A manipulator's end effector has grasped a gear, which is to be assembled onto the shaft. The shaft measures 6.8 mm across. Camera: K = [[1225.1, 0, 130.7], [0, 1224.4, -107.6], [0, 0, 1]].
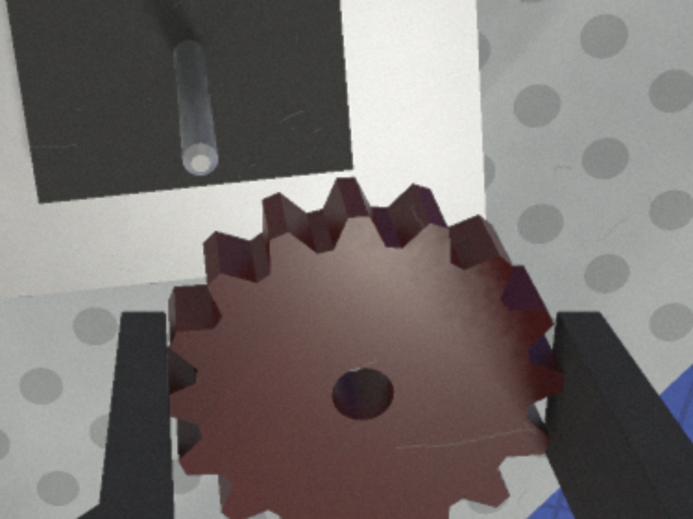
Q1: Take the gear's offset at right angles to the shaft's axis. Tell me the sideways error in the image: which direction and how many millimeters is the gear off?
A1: Right, 17 mm
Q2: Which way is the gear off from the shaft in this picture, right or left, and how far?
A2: Right, 17 mm
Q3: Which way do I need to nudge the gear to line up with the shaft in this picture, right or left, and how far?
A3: Left, 17 mm
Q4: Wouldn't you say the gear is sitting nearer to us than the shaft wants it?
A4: Yes
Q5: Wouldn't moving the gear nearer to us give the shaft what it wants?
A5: No
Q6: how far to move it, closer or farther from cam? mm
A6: farther, 10 mm
